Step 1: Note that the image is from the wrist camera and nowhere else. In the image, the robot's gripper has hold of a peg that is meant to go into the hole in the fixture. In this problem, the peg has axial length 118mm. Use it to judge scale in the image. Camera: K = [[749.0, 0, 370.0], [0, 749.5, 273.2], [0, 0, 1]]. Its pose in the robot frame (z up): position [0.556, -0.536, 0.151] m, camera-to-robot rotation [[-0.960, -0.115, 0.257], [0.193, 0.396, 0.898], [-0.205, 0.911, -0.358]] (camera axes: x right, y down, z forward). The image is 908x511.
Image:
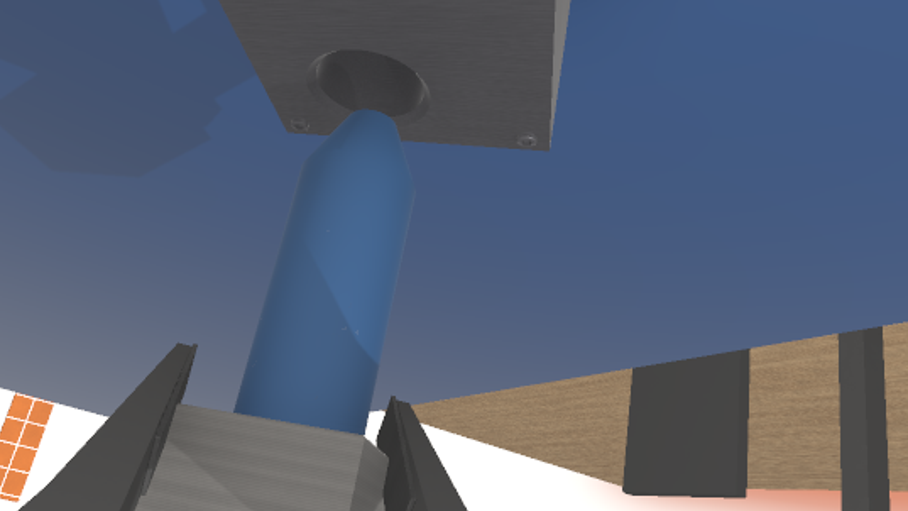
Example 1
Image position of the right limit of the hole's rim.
(421, 105)
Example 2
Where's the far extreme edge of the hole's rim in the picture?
(361, 120)
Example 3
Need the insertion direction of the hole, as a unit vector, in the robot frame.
[0.00, 0.00, -1.00]
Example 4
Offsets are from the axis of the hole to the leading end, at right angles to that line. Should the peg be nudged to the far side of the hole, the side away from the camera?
Yes
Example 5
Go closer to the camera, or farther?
Farther.
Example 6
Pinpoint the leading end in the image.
(372, 123)
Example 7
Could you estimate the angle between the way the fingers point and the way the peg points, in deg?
53
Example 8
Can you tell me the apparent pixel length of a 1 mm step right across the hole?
4.2
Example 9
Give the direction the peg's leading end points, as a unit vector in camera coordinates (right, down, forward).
[0.21, -0.91, 0.36]
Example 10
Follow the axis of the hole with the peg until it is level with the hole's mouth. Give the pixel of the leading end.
(382, 83)
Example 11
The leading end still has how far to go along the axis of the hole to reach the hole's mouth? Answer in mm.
11.3 mm
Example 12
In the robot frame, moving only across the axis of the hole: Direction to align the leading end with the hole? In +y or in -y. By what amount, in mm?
3.6 mm +y
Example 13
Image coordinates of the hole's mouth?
(368, 91)
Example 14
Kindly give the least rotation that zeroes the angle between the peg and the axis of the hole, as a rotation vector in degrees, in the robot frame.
[0, 0, 0]
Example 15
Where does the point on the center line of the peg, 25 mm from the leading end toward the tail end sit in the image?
(348, 220)
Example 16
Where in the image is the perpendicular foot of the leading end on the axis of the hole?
(358, 131)
